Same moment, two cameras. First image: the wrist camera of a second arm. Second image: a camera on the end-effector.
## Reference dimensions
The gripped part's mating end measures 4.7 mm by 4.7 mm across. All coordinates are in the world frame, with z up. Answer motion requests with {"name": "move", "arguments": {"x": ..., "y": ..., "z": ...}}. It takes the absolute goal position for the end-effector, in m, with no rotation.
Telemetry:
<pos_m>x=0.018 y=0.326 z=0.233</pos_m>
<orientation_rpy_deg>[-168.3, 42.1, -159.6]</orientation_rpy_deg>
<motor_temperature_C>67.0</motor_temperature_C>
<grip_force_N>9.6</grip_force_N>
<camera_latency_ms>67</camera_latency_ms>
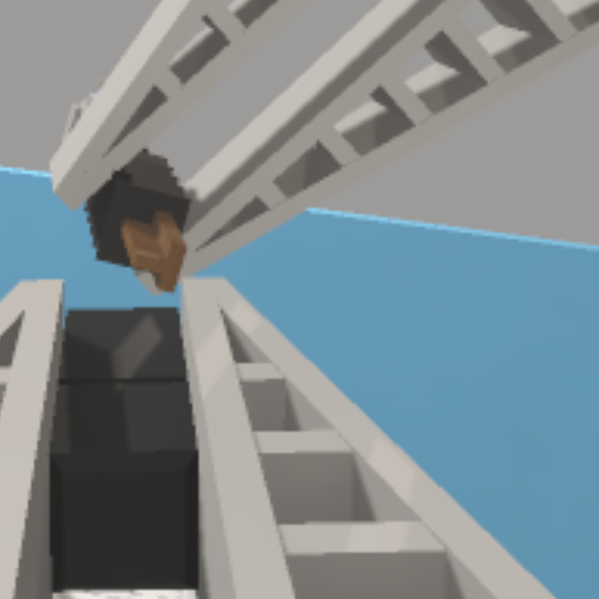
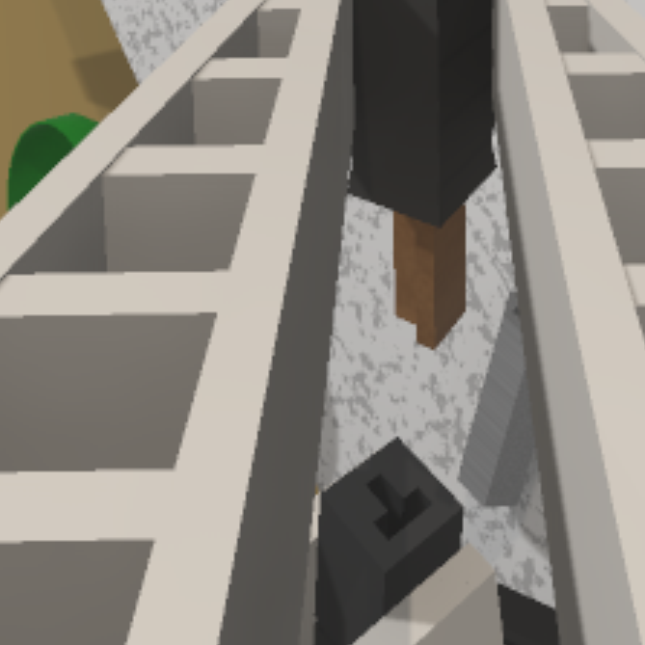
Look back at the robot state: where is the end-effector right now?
x=0.018 y=0.326 z=0.233
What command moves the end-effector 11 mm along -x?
{"name": "move", "arguments": {"x": 0.007, "y": 0.326, "z": 0.233}}
